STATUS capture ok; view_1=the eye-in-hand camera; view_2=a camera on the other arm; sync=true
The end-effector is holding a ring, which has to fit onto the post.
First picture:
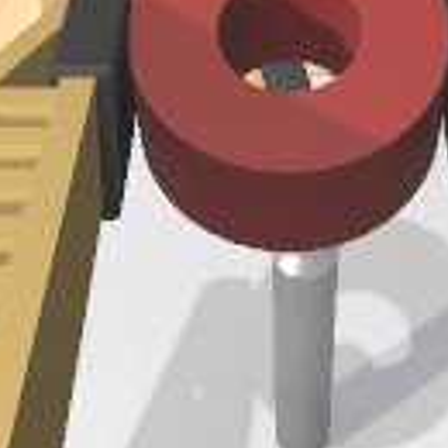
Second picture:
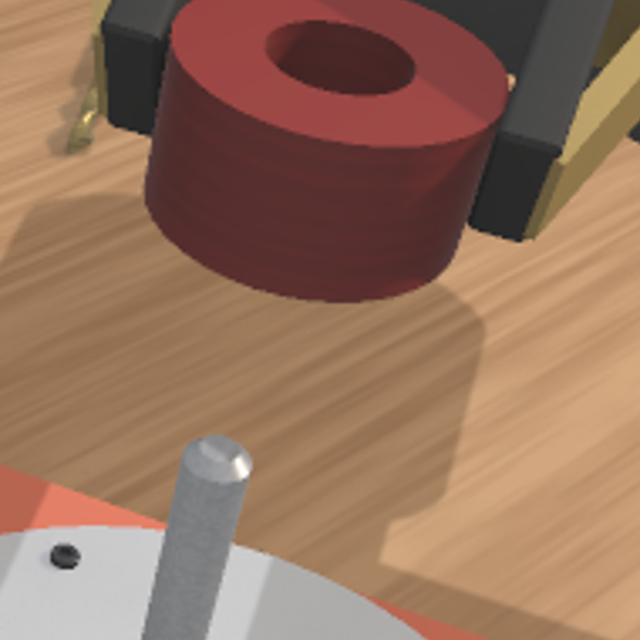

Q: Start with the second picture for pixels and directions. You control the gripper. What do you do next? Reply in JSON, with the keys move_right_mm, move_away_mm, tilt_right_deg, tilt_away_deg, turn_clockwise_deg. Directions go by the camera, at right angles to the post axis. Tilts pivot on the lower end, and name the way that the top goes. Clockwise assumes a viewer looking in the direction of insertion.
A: {"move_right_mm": -1.9, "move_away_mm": -1.1, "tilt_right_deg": 0, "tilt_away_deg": 0, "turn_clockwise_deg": 0}
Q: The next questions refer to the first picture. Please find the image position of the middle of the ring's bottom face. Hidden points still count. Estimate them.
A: (289, 117)
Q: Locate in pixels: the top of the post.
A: (305, 241)
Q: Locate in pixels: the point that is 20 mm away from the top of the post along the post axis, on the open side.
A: (306, 152)
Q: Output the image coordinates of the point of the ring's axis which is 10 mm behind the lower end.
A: (289, 63)
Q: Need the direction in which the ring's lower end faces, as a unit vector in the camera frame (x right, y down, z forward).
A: [0.01, 0.61, 0.79]
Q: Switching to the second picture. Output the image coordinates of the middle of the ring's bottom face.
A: (299, 211)
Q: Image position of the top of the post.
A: (220, 448)
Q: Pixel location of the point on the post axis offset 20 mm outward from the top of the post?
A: (258, 293)
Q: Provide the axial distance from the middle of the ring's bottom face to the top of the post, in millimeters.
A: 29
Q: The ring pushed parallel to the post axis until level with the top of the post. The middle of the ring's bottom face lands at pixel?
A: (239, 446)
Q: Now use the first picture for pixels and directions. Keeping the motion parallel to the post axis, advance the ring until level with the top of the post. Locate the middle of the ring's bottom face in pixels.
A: (289, 252)
